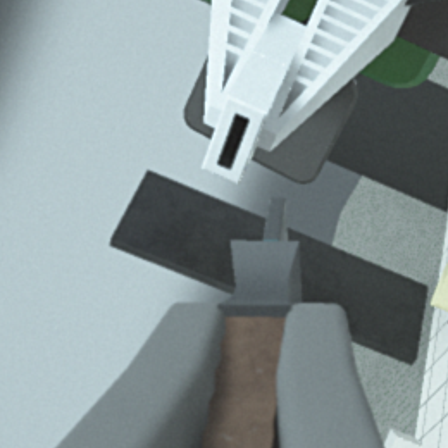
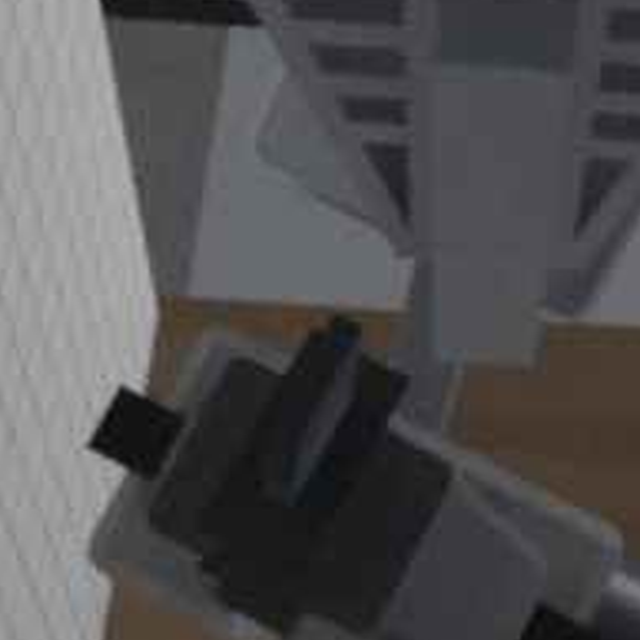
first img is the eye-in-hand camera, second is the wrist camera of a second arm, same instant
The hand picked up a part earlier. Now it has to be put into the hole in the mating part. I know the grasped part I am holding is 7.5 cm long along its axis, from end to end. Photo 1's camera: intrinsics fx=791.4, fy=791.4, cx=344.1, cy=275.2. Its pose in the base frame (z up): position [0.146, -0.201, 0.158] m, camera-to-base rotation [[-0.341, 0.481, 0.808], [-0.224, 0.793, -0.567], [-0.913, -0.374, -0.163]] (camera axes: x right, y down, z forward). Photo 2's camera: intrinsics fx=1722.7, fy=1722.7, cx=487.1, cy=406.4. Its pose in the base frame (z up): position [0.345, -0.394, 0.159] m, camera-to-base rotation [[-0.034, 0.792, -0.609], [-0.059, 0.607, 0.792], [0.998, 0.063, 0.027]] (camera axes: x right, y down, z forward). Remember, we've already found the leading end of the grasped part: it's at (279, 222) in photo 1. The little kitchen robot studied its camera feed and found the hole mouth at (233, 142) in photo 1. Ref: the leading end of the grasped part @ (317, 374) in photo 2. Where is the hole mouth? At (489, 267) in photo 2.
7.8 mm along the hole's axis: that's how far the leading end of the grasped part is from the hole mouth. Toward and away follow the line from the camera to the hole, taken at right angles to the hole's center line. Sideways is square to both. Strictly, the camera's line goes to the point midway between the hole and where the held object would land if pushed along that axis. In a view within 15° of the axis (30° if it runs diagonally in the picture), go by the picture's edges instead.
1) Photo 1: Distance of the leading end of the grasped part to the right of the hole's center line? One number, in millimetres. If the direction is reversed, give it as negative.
13.1
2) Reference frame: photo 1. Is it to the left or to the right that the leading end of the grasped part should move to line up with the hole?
left
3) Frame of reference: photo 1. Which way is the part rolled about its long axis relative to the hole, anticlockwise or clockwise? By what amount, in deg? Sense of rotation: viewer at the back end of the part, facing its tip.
anticlockwise, 23°
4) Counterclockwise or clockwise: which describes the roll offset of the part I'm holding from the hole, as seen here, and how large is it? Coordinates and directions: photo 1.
Counterclockwise, 23°.
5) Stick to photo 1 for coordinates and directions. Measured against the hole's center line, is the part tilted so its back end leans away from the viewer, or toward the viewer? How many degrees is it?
0°
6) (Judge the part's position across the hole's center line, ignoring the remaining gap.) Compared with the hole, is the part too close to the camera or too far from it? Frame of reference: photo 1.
Too far
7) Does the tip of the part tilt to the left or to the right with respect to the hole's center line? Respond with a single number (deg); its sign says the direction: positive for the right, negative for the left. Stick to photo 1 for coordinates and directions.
-7
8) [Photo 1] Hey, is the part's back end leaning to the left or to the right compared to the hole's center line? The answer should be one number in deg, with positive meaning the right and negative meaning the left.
7
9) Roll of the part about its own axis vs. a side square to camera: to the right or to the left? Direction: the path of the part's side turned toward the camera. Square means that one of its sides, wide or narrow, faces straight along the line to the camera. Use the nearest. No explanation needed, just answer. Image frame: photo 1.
left
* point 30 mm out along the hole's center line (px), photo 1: (184, 237)
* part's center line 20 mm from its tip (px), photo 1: (268, 298)
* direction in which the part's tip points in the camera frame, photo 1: [0.02, -0.65, 0.76]
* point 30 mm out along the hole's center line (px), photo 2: (480, 402)
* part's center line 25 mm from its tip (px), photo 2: (302, 471)
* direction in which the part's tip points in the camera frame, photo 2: [0.15, -0.34, -0.93]
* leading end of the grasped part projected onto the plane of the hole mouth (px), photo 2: (310, 337)
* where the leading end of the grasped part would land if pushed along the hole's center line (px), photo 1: (287, 199)
